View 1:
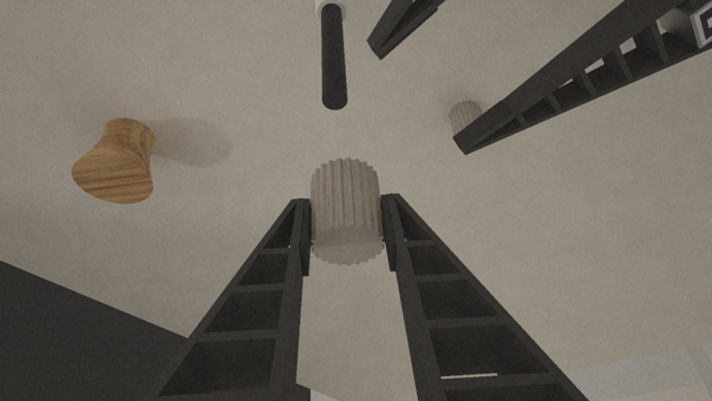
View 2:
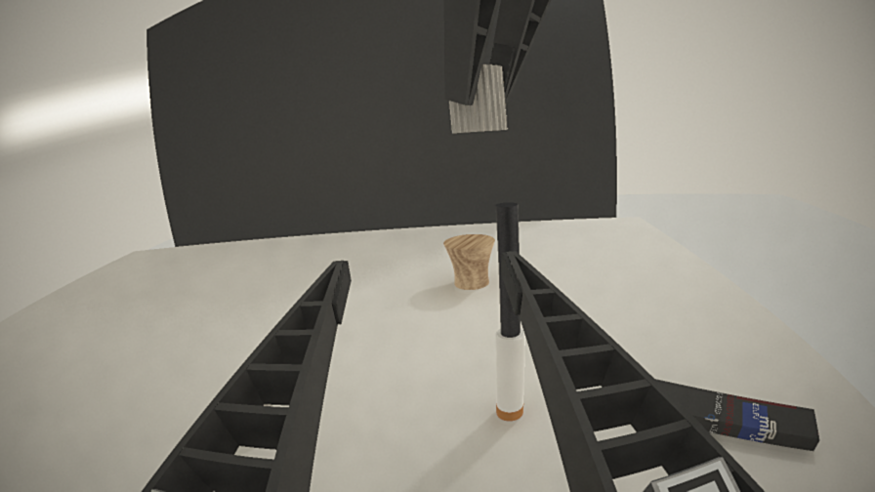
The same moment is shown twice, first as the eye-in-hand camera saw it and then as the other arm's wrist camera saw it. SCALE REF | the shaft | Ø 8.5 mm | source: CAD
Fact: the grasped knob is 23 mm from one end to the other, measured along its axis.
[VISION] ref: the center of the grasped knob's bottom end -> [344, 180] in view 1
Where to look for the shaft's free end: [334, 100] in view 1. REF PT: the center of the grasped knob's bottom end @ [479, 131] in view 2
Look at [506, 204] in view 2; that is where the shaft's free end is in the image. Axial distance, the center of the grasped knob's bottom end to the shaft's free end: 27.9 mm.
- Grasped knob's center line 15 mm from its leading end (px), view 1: [346, 220]
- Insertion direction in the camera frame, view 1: [-0.05, -0.77, 0.63]
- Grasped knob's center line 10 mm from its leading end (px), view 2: [477, 104]
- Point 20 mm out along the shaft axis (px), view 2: [503, 151]
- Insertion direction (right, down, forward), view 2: [0.10, 0.94, 0.32]
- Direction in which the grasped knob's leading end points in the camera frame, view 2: [0.09, 0.94, 0.31]
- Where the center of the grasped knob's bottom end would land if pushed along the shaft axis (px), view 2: [485, 204]
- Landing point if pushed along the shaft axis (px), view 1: [341, 119]
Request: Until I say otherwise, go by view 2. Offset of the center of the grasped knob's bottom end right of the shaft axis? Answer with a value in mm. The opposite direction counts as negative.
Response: -8.2
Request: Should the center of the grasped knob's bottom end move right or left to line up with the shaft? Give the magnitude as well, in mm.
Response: Right, 8.2 mm
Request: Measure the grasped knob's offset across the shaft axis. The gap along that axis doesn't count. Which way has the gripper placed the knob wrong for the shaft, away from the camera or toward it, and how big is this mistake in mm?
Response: Away from the camera, 2.3 mm.
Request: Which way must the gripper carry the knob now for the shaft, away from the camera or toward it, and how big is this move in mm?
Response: Toward the camera, 2.3 mm.
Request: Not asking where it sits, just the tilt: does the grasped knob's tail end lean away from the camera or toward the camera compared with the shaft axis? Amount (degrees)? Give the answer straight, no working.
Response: 0°
